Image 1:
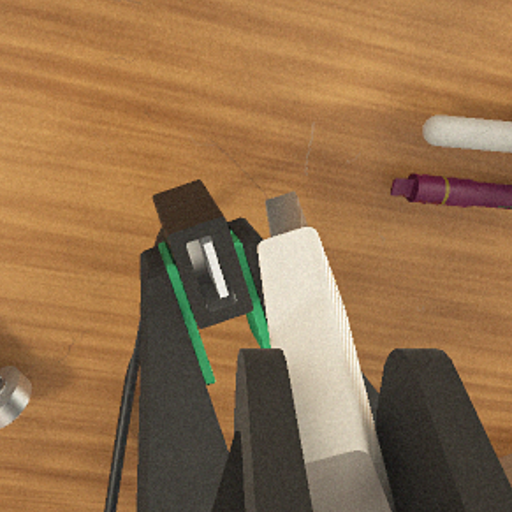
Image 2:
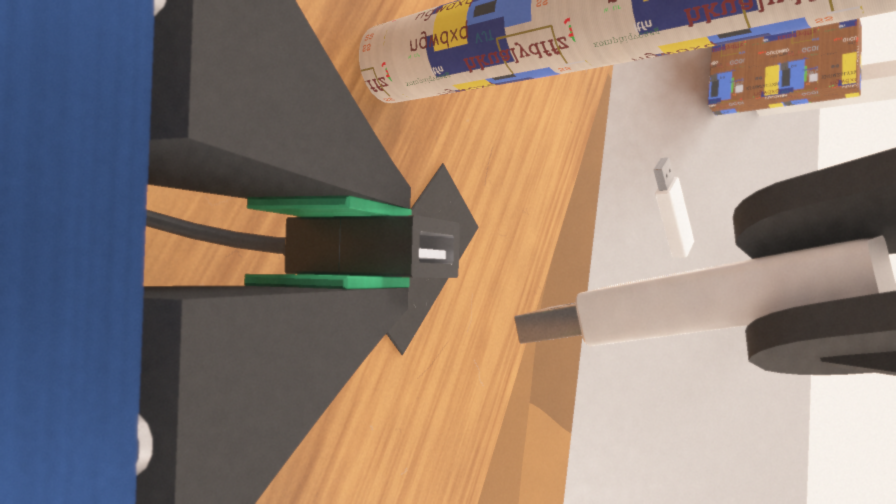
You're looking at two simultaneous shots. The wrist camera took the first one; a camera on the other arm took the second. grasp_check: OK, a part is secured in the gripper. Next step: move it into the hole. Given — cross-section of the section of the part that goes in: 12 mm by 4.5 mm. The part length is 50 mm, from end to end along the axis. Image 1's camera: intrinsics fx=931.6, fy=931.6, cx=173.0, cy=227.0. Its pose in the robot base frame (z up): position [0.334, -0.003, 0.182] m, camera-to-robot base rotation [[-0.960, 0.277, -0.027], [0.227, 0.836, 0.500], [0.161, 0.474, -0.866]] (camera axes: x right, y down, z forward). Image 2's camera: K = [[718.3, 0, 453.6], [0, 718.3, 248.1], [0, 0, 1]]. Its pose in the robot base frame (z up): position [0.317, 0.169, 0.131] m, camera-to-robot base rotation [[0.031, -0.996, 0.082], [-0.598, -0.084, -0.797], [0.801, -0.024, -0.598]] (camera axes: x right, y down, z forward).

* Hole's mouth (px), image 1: [211, 273]
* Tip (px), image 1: [292, 228]
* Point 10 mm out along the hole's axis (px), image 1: [222, 296]
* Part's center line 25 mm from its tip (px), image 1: [314, 343]
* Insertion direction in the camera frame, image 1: [-0.13, -0.29, 0.95]
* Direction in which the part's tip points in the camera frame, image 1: [0.00, -0.54, 0.84]
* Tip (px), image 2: [535, 324]
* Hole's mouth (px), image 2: [437, 248]
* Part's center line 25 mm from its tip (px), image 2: [683, 301]
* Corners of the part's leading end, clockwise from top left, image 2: [512, 316], [550, 306], [556, 332], [518, 344]
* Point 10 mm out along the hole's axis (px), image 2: [494, 248]
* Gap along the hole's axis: 14.2 mm
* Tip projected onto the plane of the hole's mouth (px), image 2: [456, 320]
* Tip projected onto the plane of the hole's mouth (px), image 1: [269, 202]
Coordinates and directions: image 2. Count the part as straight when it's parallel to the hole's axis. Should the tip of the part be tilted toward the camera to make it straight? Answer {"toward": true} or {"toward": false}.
{"toward": true}
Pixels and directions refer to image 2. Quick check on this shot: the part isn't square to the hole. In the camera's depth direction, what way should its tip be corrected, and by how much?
Toward the camera, 13°
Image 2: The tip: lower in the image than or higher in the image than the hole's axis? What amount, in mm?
11.9 mm lower
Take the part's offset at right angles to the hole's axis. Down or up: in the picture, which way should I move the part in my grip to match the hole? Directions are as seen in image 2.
up
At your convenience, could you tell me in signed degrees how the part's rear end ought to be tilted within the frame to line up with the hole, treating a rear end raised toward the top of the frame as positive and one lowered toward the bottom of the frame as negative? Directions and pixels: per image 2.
-11°
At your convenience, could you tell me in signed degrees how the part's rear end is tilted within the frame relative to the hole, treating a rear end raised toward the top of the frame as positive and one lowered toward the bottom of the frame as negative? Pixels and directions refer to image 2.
+11°
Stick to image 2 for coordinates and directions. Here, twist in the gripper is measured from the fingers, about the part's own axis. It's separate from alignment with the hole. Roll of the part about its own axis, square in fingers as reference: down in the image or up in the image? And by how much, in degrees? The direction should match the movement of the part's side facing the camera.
21° down
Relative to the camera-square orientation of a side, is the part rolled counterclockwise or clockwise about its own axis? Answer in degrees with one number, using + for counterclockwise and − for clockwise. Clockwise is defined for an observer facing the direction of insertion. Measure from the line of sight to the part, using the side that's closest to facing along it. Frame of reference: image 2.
+3
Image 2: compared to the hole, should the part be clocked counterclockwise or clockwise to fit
clockwise
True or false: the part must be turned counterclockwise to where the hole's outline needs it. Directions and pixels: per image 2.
False
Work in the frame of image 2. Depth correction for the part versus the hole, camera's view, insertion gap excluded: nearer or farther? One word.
nearer
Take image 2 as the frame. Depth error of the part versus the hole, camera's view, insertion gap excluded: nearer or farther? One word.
farther
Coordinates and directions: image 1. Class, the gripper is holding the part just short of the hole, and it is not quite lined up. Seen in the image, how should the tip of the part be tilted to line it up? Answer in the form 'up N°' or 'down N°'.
down 16°
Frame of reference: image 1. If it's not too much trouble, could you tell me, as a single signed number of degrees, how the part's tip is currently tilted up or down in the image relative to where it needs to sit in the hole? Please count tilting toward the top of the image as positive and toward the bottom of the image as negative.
+16°
